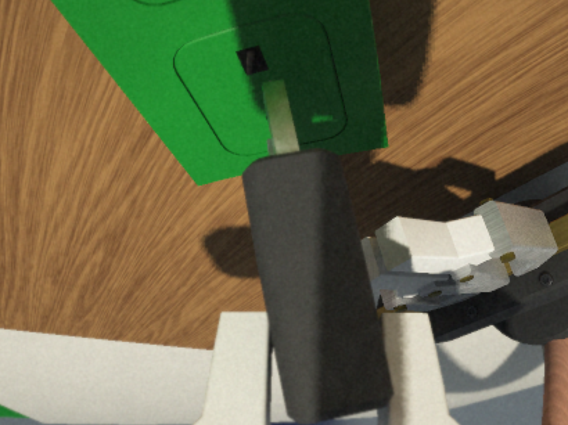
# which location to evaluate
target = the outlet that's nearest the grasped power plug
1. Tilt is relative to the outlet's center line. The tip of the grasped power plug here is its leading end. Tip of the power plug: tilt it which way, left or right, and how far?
8° to the right
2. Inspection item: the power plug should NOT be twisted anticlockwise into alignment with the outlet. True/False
False
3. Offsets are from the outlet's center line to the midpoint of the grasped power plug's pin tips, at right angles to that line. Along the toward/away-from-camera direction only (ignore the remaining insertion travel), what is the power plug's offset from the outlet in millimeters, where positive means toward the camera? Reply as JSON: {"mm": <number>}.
{"mm": 2.1}
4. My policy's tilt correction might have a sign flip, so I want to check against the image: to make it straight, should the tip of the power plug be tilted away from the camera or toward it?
The tip should be tilted away from the camera.
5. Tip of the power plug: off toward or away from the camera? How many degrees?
Toward, 11°
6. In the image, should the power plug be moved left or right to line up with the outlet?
Left
